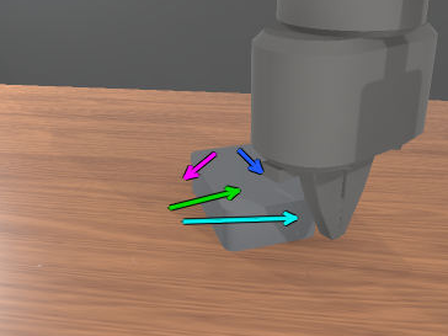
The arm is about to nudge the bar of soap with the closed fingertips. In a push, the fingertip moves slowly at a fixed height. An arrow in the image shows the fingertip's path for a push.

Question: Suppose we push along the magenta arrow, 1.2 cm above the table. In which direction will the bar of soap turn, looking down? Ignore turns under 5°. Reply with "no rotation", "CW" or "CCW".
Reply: CCW

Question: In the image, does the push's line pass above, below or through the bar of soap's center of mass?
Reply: Above it

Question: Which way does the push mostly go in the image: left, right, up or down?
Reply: left

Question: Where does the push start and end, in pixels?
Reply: From (214, 154) to (186, 177)
